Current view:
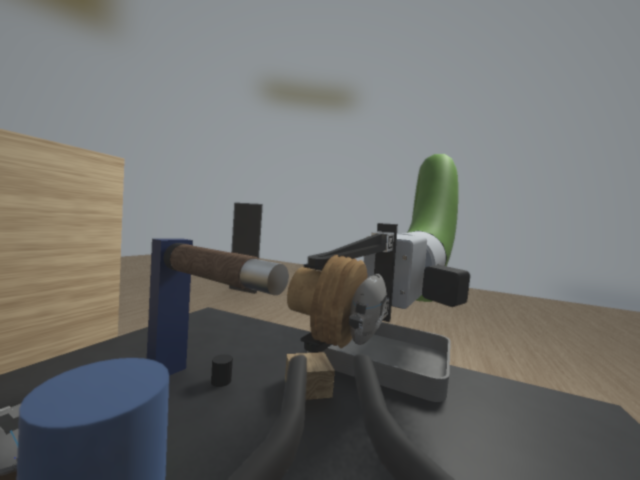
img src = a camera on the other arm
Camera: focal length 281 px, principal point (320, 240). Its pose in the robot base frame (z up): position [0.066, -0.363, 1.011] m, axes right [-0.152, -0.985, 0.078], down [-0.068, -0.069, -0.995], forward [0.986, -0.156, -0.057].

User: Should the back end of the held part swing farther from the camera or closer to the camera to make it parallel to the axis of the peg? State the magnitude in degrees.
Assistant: 11° closer
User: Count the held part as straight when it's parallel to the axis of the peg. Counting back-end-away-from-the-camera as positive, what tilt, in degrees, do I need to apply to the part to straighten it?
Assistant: -11 degrees
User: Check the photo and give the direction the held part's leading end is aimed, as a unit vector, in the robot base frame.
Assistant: [0.53, 0.85, 0.07]
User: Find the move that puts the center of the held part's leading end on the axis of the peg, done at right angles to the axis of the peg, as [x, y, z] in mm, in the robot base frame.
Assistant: [0.1, -0.1, 3.0]
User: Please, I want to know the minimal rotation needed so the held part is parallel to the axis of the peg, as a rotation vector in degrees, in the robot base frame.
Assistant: [-3, 3, -10]
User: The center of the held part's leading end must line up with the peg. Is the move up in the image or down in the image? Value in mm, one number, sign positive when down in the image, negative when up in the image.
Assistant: -3
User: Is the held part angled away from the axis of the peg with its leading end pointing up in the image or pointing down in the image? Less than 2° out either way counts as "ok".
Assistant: ok
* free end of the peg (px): (278, 279)
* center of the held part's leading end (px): (297, 288)
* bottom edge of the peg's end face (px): (274, 295)
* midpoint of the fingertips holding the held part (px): (310, 305)
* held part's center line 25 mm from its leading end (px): (332, 297)
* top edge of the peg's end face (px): (282, 264)
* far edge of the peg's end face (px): (288, 282)
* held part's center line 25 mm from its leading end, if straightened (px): (329, 296)
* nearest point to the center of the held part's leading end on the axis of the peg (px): (298, 284)
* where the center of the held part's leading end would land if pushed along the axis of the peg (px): (278, 283)
